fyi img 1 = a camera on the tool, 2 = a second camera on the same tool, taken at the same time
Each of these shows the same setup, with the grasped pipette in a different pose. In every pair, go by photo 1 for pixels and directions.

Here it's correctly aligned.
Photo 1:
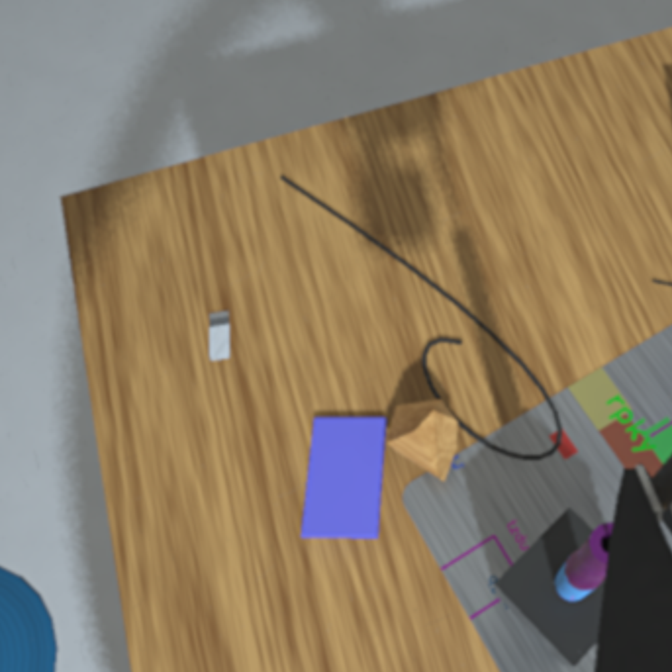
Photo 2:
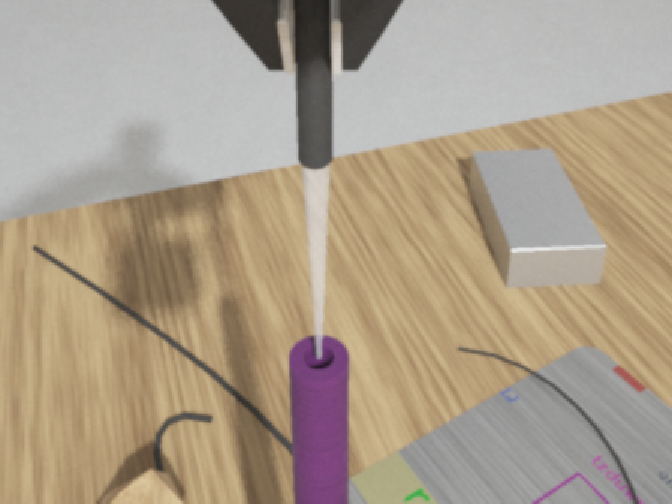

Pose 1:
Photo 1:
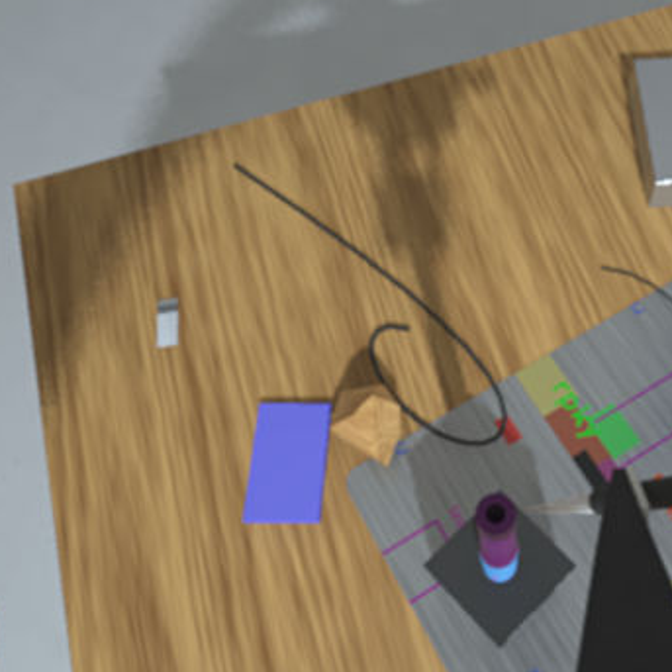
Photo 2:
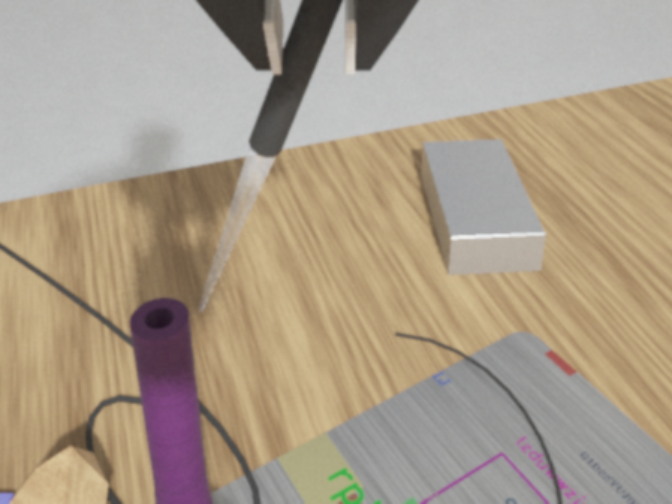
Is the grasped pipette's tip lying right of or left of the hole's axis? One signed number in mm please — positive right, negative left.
+9
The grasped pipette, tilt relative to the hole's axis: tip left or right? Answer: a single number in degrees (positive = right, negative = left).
-19.6
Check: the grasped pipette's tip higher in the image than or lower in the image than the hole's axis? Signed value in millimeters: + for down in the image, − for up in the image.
0
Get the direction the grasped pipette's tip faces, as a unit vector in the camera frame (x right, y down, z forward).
[-0.34, 0.23, 0.91]

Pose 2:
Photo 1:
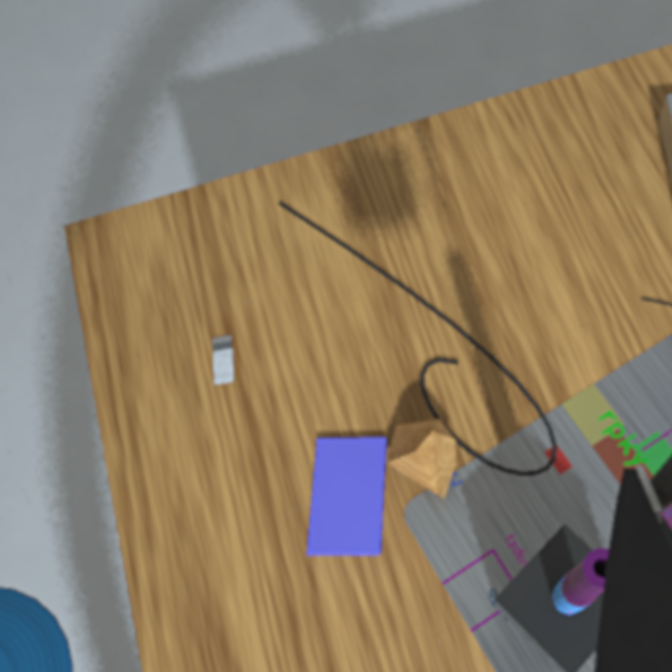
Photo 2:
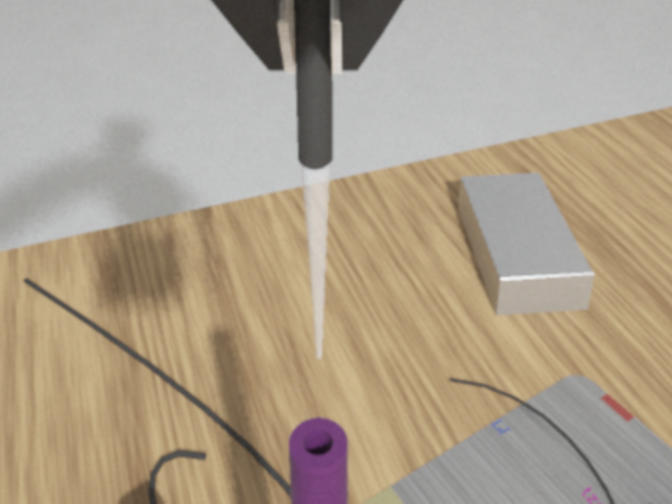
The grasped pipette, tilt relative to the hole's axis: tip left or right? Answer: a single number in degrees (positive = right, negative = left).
0.0
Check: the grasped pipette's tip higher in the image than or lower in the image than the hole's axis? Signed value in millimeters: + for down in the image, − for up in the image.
-5
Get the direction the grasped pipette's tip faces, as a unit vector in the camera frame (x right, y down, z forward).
[0.00, 0.37, 0.93]

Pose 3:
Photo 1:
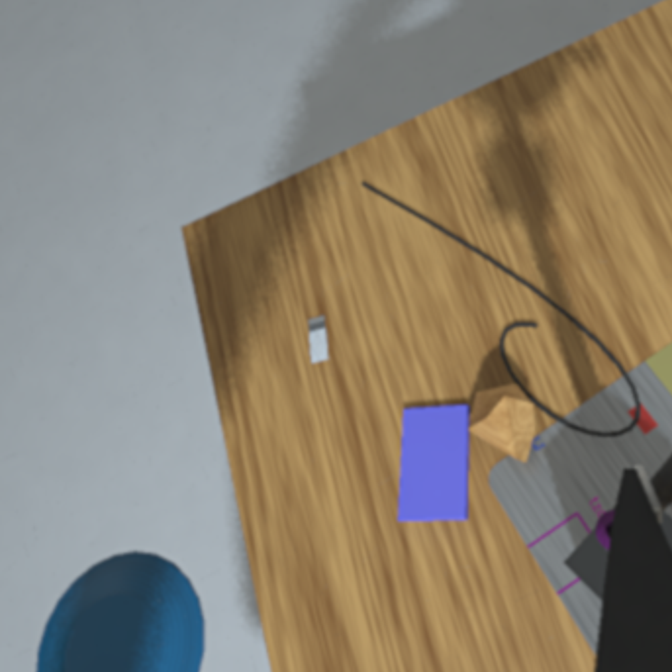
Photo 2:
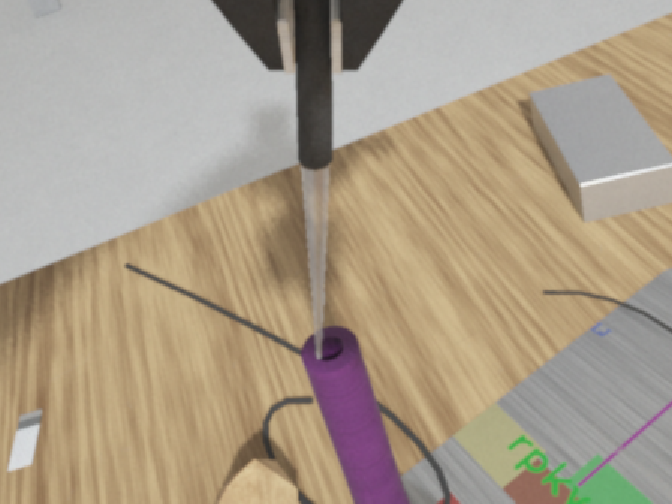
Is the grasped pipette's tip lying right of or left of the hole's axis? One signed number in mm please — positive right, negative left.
-2
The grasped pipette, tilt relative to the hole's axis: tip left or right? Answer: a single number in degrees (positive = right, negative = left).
-13.0
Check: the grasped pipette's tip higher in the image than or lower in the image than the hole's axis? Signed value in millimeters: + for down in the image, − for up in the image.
+4
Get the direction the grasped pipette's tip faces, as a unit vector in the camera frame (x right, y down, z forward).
[0.00, 0.37, 0.93]

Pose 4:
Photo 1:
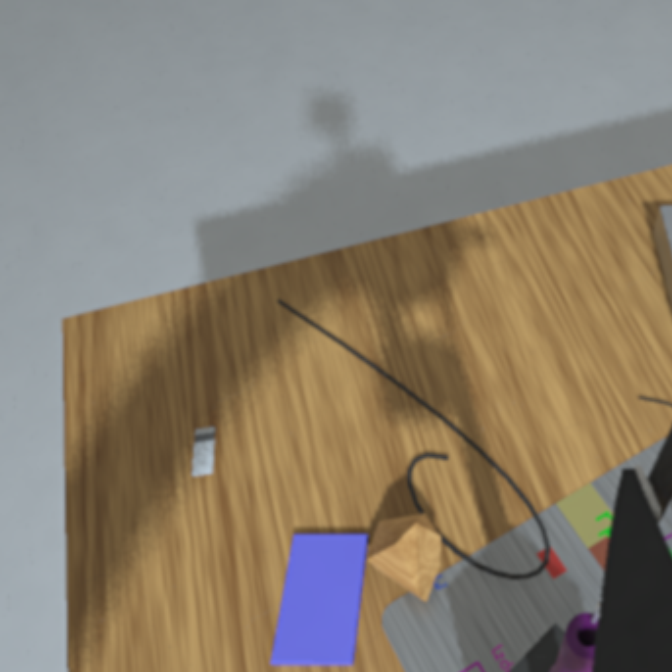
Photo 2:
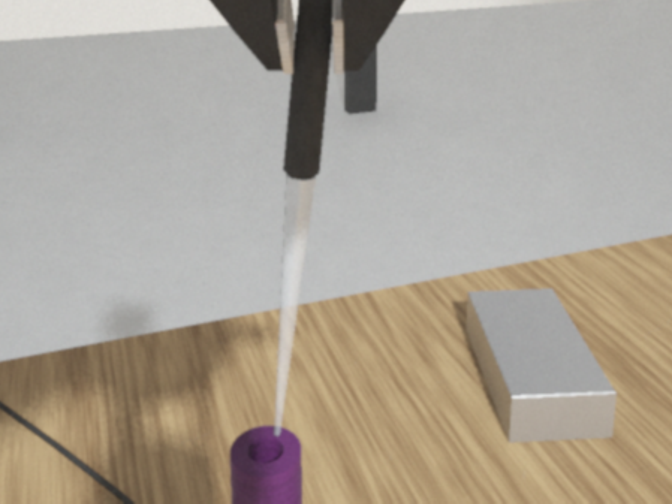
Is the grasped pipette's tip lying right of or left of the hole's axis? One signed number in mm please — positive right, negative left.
+2
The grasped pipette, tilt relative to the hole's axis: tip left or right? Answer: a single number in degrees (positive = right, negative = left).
-5.4
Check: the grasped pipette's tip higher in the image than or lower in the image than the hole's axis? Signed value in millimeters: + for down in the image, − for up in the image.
-4
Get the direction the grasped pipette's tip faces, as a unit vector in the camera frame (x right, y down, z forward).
[-0.09, 0.64, 0.76]

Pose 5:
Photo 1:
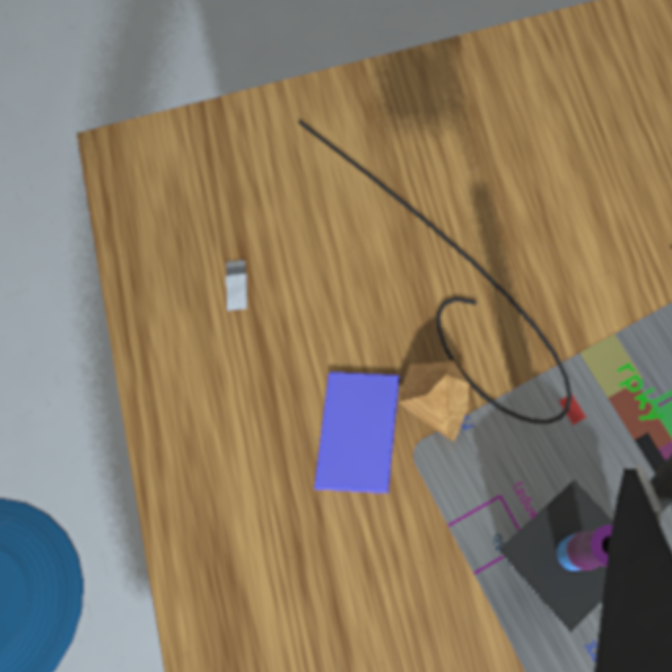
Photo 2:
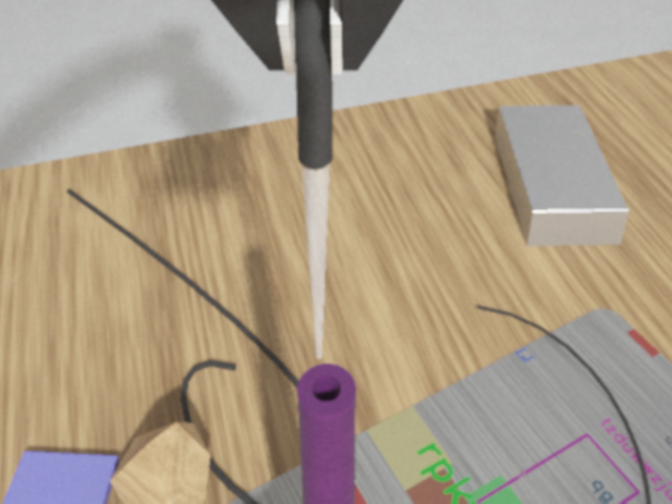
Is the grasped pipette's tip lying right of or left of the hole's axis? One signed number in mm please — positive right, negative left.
-1
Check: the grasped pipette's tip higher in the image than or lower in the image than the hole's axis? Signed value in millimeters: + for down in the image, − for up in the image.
0
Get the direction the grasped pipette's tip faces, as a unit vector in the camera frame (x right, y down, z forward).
[0.00, 0.37, 0.93]
